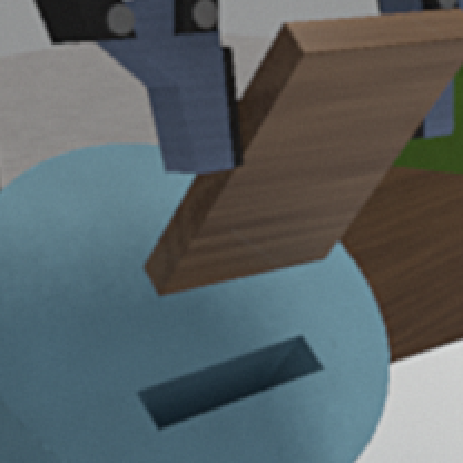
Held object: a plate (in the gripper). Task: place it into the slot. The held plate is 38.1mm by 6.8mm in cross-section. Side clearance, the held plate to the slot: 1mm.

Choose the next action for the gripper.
Turn the plate 4° anticlockwise, as seen from its rear end. Shift the plate 12 mm to the right and 9 mm nearer to the camera. Then guide it straight in.
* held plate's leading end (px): [237, 263]
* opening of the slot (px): [234, 379]
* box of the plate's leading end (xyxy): [142, 233, 324, 297]
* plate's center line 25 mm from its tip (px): [289, 182]
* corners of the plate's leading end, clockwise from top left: [142, 267], [308, 233], [324, 260], [158, 297]
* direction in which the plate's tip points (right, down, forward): [-0.49, 0.63, 0.60]
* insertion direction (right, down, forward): [-0.49, 0.63, 0.60]
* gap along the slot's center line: 18 mm
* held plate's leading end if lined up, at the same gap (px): [270, 327]
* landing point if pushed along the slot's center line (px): [203, 317]
